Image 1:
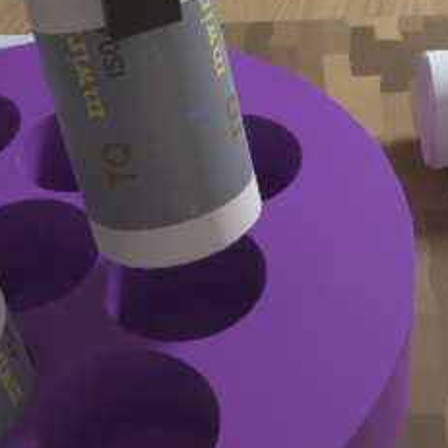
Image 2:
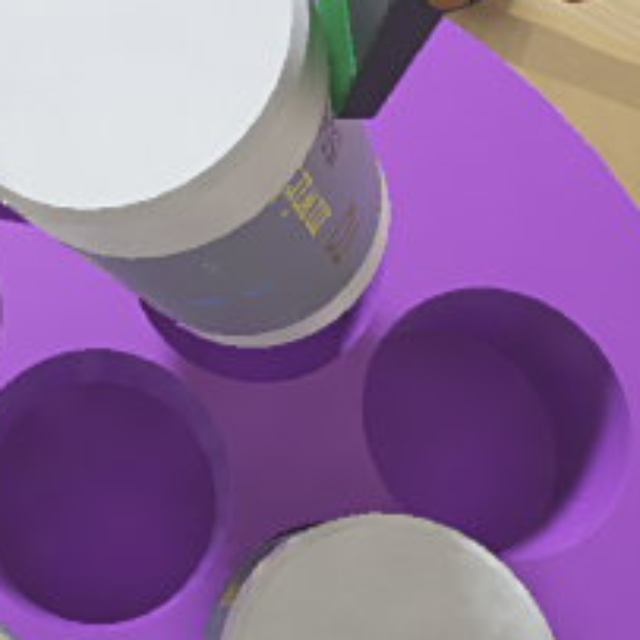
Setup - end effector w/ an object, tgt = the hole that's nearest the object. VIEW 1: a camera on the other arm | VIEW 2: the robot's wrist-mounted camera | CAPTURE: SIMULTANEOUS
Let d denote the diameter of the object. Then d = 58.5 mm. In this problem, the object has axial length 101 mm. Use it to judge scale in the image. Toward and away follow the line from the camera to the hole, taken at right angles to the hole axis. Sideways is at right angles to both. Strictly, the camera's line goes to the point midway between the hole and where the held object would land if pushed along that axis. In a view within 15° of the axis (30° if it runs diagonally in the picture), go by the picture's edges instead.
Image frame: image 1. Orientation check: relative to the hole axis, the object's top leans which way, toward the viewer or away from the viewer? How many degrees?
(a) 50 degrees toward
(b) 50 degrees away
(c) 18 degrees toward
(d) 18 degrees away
d
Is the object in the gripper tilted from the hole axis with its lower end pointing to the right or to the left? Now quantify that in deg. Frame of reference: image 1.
4 degrees right
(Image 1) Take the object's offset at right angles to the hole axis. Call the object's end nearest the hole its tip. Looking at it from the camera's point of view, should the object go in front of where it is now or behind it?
front
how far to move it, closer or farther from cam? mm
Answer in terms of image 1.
closer, 3 mm
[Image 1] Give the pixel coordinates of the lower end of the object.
[179, 226]
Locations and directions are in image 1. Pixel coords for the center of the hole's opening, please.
[183, 276]
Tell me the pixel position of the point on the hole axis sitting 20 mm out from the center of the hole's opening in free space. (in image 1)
[175, 237]
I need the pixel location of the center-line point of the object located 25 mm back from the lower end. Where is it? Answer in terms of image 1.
[161, 161]
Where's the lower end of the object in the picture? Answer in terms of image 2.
[256, 217]
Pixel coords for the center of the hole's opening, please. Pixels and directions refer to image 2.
[256, 255]
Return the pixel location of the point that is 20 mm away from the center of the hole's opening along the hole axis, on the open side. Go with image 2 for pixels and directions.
[265, 231]
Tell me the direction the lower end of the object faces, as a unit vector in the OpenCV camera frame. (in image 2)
[0.33, 0.35, 0.88]
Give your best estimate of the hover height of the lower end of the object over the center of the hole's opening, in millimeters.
22
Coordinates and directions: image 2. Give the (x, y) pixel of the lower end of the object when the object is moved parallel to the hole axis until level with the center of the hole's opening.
[246, 244]
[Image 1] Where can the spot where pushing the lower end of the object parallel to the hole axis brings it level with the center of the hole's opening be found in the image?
[188, 269]
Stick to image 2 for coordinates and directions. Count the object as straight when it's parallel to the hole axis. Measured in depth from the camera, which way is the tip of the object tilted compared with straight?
Away from the camera
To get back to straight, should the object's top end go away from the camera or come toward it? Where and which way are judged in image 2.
Away
